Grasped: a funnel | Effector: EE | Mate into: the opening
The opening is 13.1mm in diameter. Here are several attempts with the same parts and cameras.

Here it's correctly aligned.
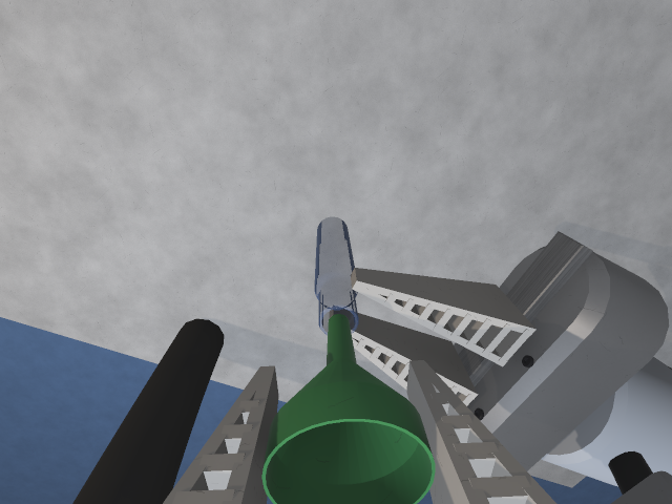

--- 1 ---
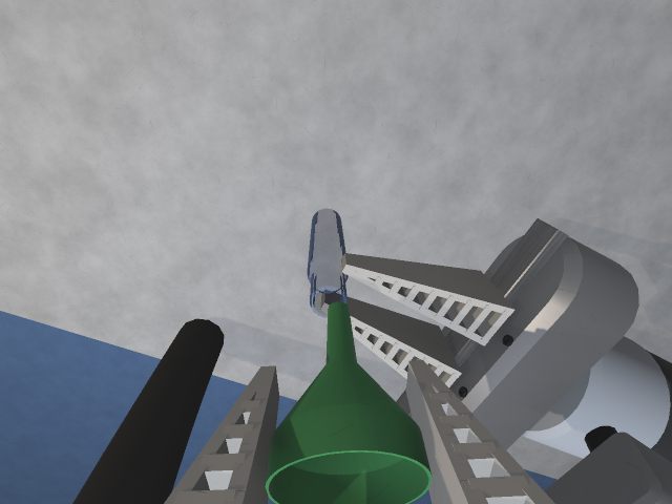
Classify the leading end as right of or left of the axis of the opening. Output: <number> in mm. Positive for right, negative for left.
3.8

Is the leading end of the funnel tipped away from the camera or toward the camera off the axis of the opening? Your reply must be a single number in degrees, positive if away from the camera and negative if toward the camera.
-11

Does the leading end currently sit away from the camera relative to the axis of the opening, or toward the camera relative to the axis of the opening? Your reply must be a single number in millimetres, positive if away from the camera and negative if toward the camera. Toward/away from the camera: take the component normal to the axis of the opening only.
-3.7

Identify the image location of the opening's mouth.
(328,302)

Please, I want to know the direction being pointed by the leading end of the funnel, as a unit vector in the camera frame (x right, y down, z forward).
[-0.04, -0.59, 0.81]

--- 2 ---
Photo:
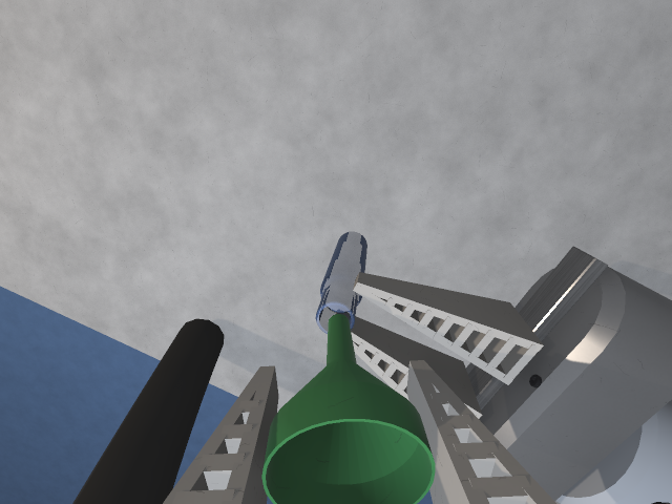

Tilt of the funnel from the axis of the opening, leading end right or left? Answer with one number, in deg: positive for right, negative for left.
-10

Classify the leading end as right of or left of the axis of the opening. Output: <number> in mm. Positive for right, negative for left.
1.7

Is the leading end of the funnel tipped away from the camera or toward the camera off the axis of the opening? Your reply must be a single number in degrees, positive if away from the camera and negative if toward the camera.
-4

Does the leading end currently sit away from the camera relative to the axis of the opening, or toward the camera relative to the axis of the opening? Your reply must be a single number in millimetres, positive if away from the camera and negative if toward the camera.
-1.1

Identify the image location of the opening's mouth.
(335,319)

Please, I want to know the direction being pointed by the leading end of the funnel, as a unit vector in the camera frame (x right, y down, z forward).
[-0.03, -0.42, 0.91]

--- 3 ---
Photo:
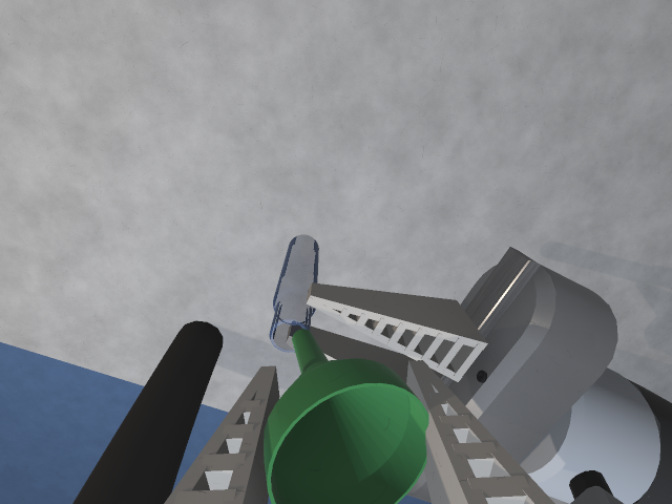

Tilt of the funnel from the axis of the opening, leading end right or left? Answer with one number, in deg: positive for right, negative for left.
-14

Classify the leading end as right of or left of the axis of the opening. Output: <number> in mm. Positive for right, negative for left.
5.1

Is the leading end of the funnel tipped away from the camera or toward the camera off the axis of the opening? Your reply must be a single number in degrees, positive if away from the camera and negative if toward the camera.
9

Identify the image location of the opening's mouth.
(289,336)

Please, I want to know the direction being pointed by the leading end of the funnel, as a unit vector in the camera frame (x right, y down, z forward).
[-0.30, -0.23, 0.93]

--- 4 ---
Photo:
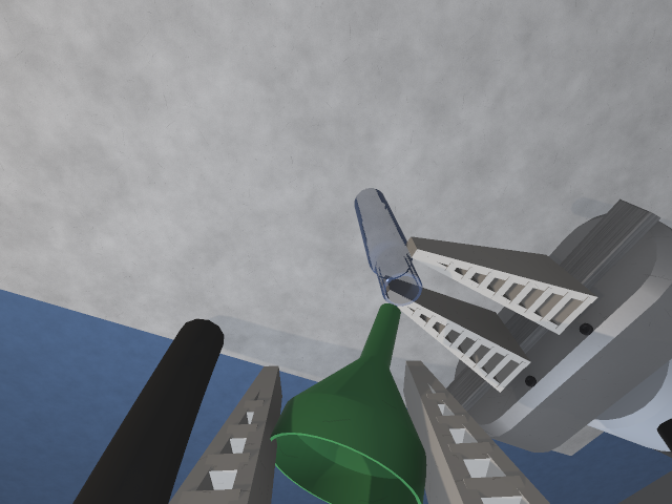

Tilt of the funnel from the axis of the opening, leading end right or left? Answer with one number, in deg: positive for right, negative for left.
23

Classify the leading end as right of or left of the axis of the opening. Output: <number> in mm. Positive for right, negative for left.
-6.9

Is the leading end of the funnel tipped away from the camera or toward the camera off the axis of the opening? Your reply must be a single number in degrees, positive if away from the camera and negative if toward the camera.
-1

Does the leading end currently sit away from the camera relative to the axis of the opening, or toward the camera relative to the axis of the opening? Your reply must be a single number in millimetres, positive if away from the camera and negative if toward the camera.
2.9

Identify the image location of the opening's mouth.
(402,290)

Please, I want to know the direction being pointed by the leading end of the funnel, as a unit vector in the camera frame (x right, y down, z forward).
[0.33, -0.57, 0.75]
